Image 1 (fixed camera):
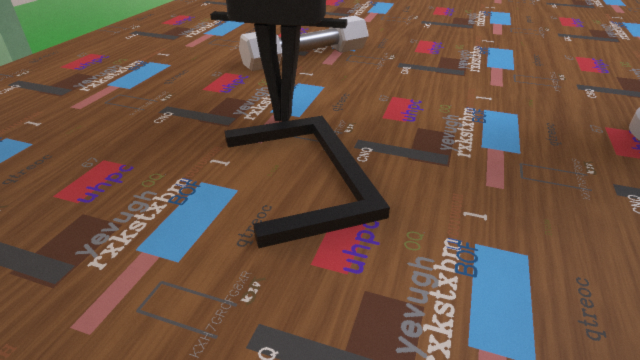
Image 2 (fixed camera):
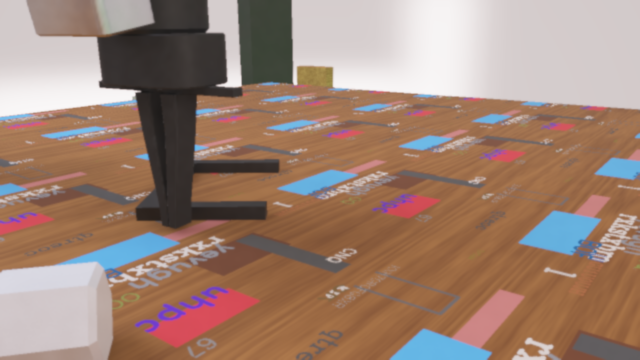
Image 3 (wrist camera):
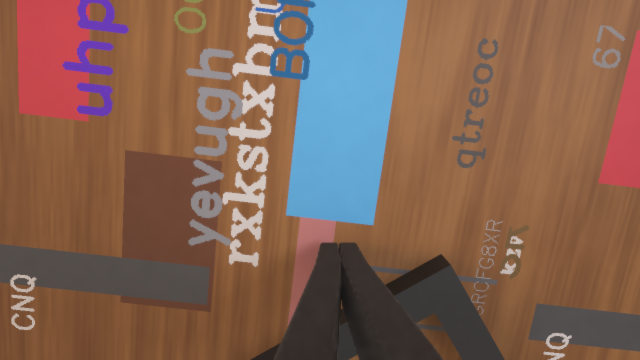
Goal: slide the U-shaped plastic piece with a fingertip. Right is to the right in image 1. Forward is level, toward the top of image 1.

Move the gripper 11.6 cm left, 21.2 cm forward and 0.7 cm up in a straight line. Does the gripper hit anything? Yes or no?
No
